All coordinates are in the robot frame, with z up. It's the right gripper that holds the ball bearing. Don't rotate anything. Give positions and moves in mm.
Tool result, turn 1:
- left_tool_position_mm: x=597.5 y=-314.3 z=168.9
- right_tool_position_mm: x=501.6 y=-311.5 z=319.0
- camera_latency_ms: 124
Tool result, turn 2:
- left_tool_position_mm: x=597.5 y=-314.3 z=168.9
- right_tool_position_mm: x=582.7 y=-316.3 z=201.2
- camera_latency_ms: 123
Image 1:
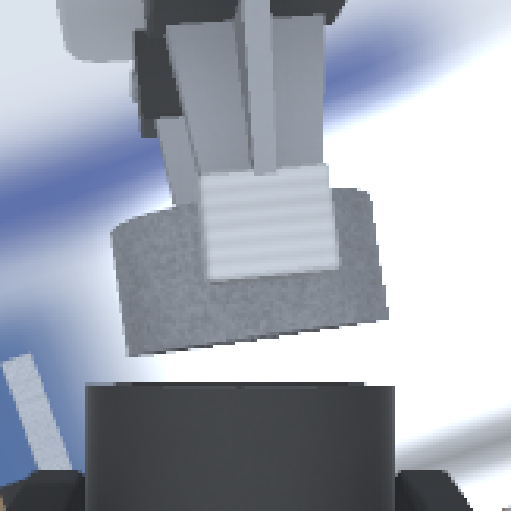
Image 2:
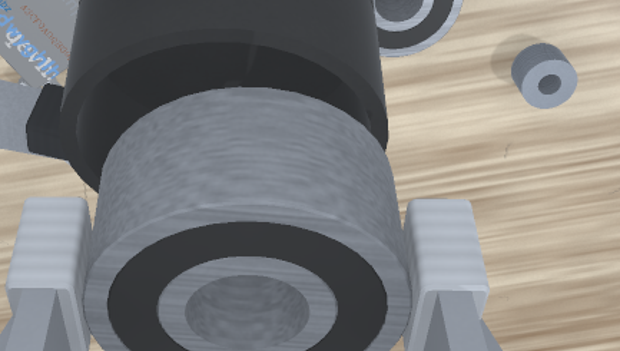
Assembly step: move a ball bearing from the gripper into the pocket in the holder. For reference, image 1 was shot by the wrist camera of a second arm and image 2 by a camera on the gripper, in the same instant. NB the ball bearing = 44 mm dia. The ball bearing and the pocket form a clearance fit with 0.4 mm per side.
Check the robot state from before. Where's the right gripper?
x=582.7 y=-316.3 z=201.2
